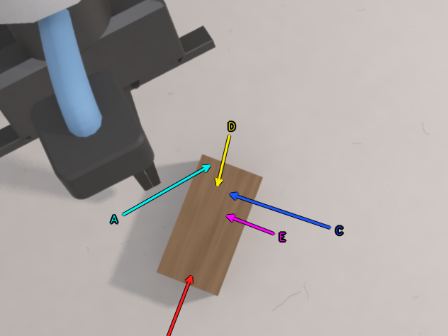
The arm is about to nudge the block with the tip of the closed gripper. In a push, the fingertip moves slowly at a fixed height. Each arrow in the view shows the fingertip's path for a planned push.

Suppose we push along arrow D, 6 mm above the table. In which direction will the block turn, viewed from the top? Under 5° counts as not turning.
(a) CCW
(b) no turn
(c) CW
b
